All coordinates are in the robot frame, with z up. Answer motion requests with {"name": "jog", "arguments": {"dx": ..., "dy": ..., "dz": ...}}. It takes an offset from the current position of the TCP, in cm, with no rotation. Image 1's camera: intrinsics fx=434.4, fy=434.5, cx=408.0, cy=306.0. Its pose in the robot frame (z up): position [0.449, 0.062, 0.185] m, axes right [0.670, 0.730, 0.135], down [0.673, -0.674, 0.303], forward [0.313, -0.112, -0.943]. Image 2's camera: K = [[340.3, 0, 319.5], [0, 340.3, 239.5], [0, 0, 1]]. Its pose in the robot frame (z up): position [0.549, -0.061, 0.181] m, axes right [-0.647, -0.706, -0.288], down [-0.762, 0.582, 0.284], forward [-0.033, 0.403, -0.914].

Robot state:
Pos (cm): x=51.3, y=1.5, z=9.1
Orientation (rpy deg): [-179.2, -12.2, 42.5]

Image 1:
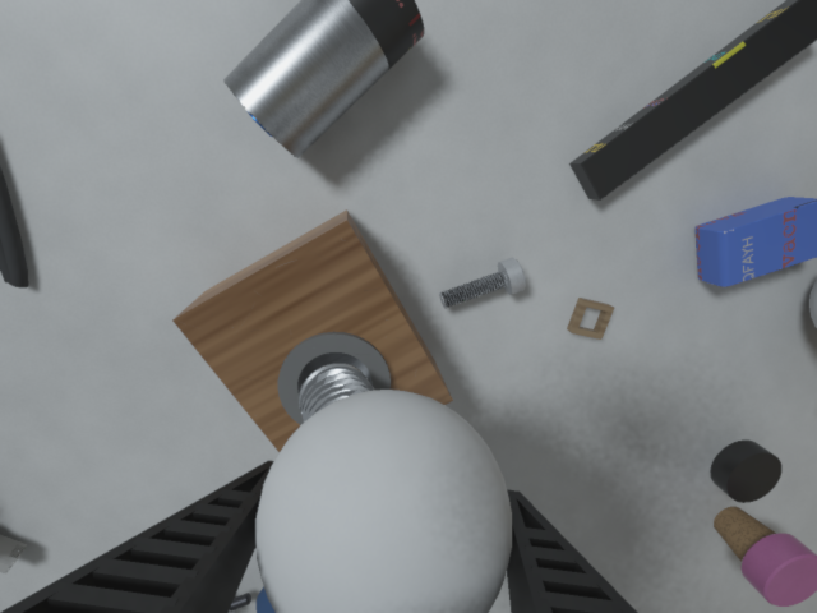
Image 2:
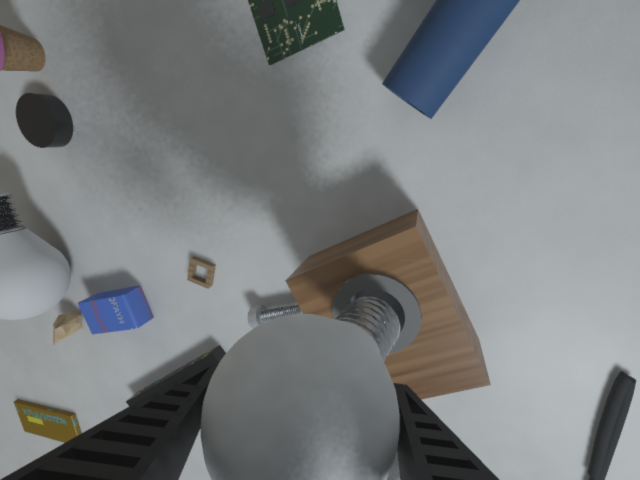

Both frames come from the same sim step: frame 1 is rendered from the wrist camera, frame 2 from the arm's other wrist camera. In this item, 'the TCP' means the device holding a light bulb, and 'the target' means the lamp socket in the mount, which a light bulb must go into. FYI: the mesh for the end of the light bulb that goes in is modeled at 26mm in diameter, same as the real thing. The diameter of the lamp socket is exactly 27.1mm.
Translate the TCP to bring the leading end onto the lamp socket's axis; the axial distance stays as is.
{"name": "jog", "arguments": {"dx": 0.0, "dy": 0.0, "dz": 0.0}}
